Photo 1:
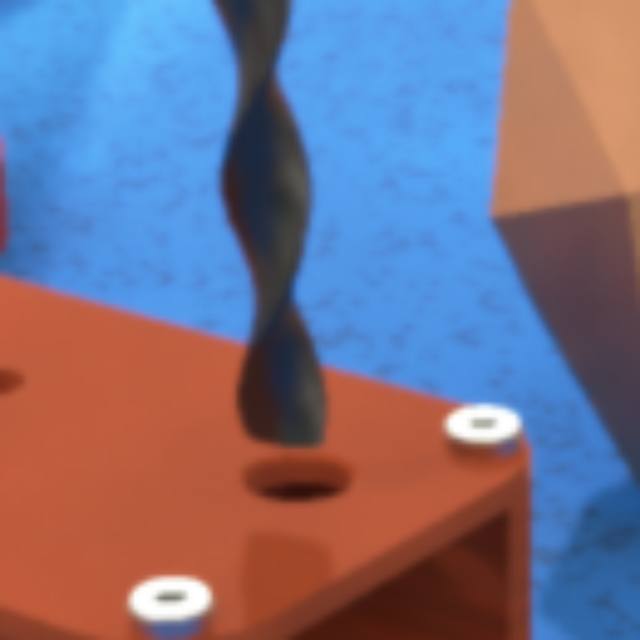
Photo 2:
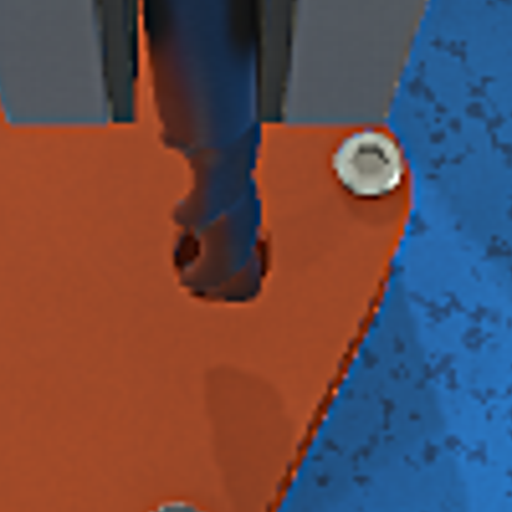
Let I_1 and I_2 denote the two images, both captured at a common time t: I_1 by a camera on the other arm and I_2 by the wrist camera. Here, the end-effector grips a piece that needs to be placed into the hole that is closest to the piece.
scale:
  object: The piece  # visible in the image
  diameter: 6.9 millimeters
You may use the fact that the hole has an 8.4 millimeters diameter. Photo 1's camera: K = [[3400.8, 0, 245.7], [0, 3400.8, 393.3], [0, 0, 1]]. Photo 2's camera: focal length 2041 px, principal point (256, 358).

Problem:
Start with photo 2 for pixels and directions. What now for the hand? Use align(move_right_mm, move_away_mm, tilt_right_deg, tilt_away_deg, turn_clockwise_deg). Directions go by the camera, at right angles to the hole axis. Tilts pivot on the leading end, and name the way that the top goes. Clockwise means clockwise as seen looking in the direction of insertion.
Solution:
align(0.0, 3.9, 2, 1, 0)
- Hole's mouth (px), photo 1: (299, 476)
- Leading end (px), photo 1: (284, 437)
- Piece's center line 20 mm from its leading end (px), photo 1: (265, 189)
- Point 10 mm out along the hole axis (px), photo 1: (295, 357)
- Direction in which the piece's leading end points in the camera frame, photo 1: [0.07, 0.92, 0.39]
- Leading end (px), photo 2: (220, 281)
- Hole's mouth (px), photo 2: (222, 255)
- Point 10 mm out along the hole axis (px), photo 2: (223, 219)
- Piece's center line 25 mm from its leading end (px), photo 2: (213, 187)
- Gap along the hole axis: 5.0 mm
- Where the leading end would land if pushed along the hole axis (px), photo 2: (220, 298)
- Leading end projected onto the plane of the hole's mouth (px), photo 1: (286, 497)
